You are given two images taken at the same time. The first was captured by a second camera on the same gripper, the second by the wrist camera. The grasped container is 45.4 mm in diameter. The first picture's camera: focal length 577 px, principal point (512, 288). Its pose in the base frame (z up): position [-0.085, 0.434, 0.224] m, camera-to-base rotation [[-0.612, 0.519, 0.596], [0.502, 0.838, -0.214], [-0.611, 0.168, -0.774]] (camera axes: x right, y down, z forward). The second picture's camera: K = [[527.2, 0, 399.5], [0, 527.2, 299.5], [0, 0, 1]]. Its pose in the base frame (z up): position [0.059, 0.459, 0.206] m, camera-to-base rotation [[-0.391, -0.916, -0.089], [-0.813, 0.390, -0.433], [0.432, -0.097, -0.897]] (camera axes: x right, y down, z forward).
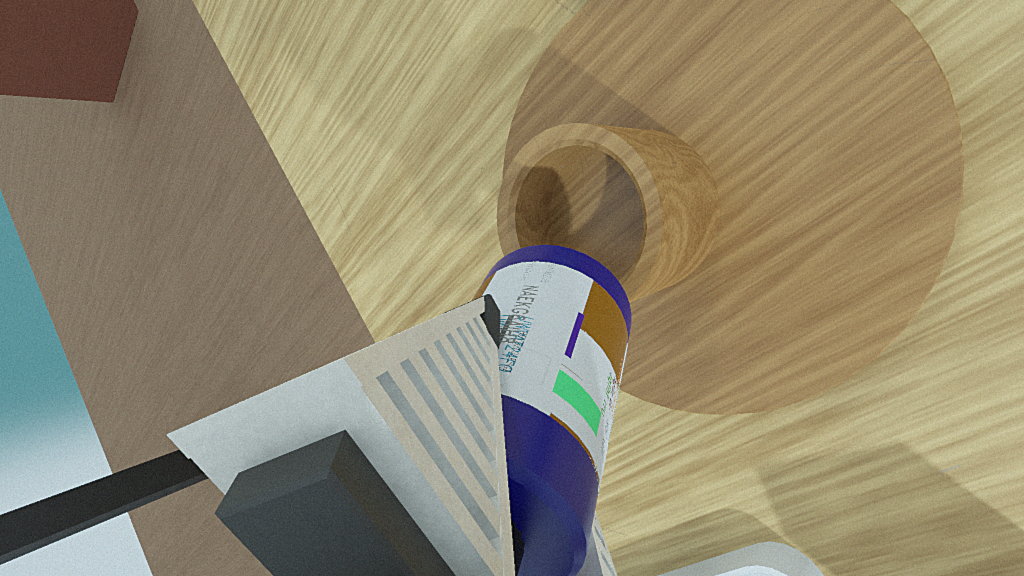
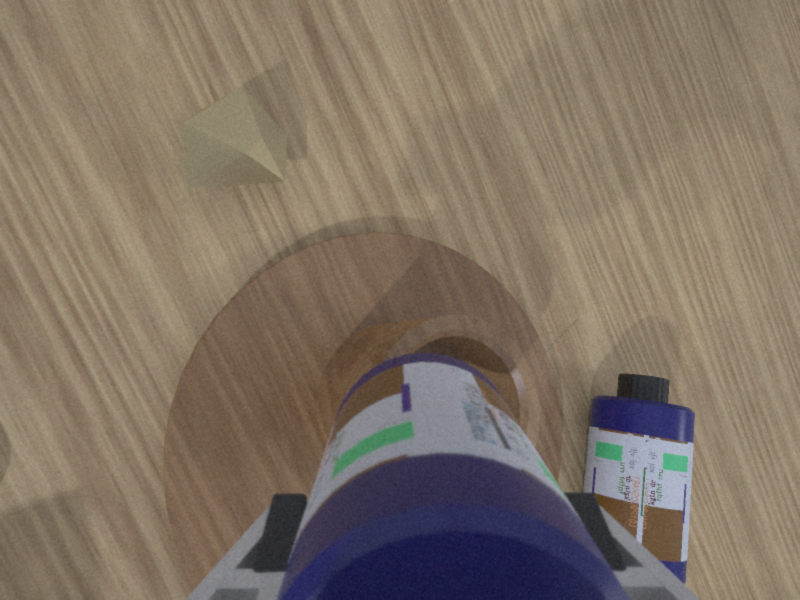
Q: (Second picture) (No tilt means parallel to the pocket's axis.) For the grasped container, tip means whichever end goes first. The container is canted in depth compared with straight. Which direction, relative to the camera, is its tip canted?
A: Away from the camera

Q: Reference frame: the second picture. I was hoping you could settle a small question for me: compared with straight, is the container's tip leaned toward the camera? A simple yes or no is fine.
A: No

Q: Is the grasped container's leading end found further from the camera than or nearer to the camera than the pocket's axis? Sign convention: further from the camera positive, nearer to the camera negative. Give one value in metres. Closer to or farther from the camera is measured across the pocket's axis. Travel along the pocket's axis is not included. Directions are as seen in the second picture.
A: -0.023

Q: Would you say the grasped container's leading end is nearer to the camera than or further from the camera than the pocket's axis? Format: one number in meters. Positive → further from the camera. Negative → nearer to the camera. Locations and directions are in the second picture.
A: -0.023

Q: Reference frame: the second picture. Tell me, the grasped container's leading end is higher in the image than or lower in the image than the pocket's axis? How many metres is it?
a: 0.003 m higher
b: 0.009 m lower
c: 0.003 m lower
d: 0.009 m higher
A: b

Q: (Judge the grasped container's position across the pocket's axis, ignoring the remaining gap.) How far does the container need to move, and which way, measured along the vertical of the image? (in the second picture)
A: 9 mm toward the top

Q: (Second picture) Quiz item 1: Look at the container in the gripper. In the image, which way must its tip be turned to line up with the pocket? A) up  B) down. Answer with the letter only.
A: B

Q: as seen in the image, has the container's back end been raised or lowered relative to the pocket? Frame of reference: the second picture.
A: it's been lowered.
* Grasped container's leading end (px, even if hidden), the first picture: (555, 308)
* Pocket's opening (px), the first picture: (571, 222)
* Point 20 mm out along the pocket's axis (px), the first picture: (535, 227)
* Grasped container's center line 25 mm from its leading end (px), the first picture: (534, 361)
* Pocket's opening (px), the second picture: (460, 414)
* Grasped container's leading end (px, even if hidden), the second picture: (422, 437)
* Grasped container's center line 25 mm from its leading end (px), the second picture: (428, 483)
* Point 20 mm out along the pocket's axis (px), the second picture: (498, 421)
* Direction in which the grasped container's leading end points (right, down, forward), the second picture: [-0.01, -0.13, 0.99]
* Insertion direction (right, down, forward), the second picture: [-0.43, 0.10, 0.90]
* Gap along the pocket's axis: 0.021 m
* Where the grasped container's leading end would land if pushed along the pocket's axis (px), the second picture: (388, 427)
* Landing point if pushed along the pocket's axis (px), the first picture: (591, 296)
